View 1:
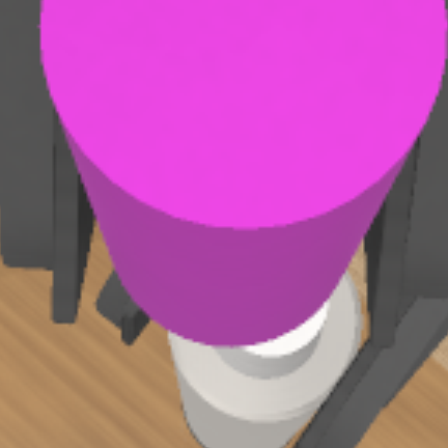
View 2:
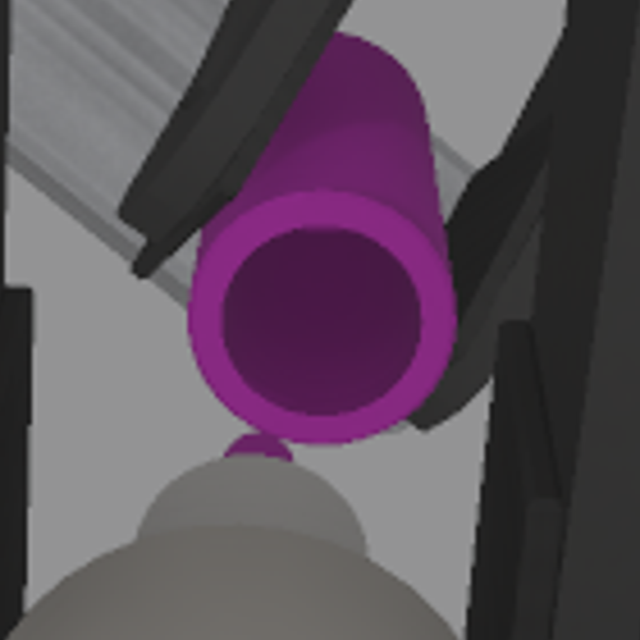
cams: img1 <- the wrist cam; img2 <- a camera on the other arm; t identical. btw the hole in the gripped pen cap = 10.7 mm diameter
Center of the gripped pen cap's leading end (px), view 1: (230, 220)
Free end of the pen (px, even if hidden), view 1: (275, 278)
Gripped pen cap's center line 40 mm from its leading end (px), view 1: (243, 32)
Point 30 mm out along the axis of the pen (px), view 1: (295, 206)
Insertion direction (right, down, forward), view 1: [0.00, 0.36, 0.93]
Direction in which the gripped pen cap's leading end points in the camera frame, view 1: [0.00, 0.36, 0.93]
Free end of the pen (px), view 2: (258, 465)
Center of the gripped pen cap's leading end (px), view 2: (321, 322)
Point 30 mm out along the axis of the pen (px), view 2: (274, 260)
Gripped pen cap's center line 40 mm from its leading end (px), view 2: (324, 138)
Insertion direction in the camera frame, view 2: [-0.04, 0.33, -0.94]
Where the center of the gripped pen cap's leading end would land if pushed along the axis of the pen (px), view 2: (318, 523)
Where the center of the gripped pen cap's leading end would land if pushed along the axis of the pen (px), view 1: (225, 283)

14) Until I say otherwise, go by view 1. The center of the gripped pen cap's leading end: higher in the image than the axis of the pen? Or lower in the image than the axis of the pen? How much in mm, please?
Lower, 0.3 mm

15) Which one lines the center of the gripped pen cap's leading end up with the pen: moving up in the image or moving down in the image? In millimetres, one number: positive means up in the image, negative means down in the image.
0.3

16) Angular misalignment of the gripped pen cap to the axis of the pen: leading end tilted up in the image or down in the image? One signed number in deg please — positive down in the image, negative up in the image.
0

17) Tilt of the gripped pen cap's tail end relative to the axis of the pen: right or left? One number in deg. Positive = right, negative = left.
0

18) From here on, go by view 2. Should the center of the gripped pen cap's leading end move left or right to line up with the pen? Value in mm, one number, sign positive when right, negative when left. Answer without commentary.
-2.7

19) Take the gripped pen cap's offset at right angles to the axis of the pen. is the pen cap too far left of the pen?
no

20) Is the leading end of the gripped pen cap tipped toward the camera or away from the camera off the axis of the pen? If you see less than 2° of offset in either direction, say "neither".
neither
